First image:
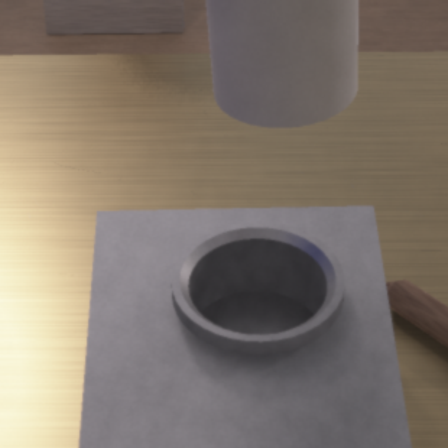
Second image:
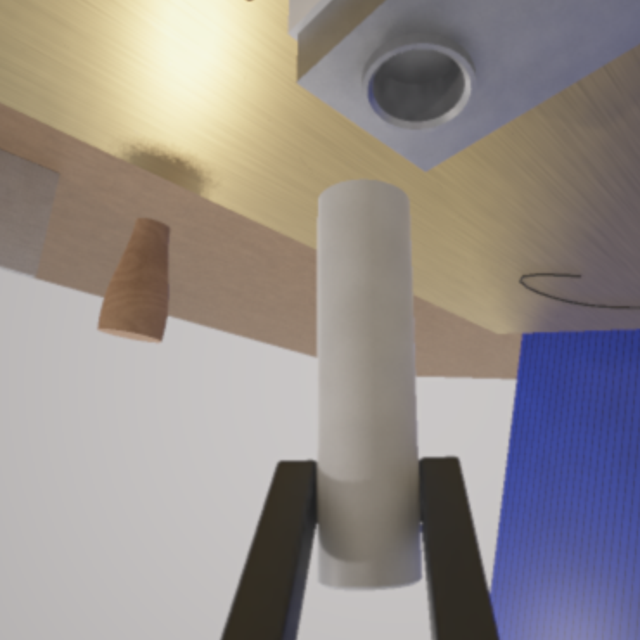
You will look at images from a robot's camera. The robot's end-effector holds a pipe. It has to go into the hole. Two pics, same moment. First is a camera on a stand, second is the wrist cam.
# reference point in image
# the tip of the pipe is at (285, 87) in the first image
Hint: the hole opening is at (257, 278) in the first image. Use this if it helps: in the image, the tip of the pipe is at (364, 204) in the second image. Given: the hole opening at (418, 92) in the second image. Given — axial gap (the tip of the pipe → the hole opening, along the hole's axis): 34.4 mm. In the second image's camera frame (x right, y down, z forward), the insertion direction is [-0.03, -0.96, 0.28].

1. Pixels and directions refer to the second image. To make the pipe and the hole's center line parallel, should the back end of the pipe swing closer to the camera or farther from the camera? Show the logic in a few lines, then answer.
If it were straight, the pipe would be seen about 56° from end-on
It's seen about 61° from end-on
Its back end leans 61 - 56 = 5° farther from the camera, so its tip points closer to the camera
Final answer: closer

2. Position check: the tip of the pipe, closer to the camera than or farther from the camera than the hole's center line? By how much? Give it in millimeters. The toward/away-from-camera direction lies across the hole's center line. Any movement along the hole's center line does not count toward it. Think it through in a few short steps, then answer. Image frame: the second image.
The second image: tip at (364, 204), hole at (418, 92)
The first image: tip at (285, 87), hole at (257, 278)
Let g be the gap along the axis, d the offset away from the second image's camera, and s the offset to the right in the second image
s ≈ -18.4 mm
In the second image it looks 30.4 mm out along the axis: 0.73 g + 0.69 d + 0.04 s = 30.4
In the first image it looks 4.8 mm across the axis (right is positive): -0.77 d - 0.64 s = 4.8
Solving: g = 34.1 mm, d = 9.1 mm
Final answer: farther, 9.1 mm

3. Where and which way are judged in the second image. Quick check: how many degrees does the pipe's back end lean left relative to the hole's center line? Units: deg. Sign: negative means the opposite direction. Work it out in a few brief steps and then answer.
Tip at (364, 204)
50 mm back along its center line: (366, 357)
If it were straight, that would be at (365, 353)
The difference has a component of 0.0 px right
At about 3.37 px/mm, that's 0.0 / 3.37 = 0.0 mm
Its back end leans asin(0.0 / 50) = 0° that way
Final answer: 0

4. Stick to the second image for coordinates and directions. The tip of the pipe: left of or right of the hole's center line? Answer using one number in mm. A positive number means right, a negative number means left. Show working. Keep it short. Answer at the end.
Tip at (364, 204), hole at (418, 92)
Gap along the axis ≈ 34.4 mm
Pushed straight in, it lands at (363, 115)
Its miss has a component of 56.2 px left
Scale that way ≈ 3.05 px/mm
Offset = 56.2 / 3.05 = 18.4 mm
Final answer: -18.4
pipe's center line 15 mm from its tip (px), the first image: (282, 20)
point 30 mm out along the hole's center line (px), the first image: (259, 166)
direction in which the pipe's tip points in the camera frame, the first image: [0.08, 0.73, 0.68]
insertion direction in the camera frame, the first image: [0.02, 0.69, 0.73]
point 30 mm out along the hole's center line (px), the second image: (422, 173)
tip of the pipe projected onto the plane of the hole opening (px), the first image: (280, 217)

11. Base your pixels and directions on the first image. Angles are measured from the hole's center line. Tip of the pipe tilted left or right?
Right

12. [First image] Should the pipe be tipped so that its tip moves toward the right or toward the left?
Its tip should move toward the left.

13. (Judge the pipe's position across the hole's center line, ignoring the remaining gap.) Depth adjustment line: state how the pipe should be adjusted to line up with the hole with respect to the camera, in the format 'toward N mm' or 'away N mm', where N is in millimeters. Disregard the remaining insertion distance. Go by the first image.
toward 20.0 mm
